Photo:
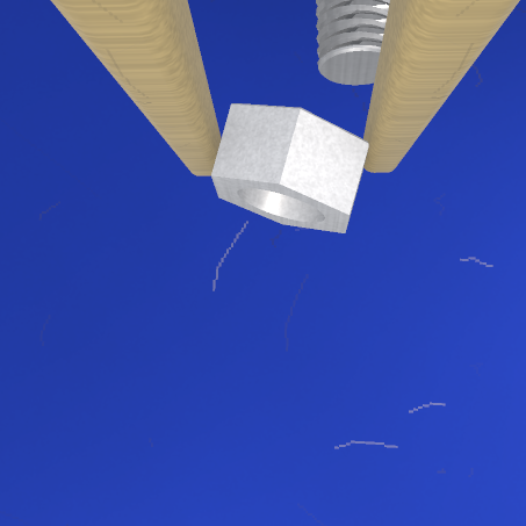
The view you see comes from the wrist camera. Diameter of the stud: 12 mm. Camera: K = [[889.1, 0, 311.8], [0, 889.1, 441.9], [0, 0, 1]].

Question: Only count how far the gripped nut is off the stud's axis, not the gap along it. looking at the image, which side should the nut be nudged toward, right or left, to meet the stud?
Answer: right
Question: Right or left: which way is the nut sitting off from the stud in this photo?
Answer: left
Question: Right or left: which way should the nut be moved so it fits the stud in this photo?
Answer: right
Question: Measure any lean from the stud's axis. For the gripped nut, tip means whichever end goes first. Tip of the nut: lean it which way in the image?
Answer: Left
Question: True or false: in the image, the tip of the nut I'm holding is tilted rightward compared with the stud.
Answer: True
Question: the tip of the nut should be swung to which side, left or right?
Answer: left
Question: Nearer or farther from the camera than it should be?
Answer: nearer
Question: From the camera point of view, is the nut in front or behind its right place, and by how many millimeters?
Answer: In front, 2 mm
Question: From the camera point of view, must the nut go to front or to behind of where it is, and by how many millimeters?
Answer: To behind, 2 mm
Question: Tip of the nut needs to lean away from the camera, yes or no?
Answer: Yes
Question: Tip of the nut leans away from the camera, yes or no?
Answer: No
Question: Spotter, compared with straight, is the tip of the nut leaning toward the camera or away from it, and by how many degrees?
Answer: Toward the camera, 1.7°
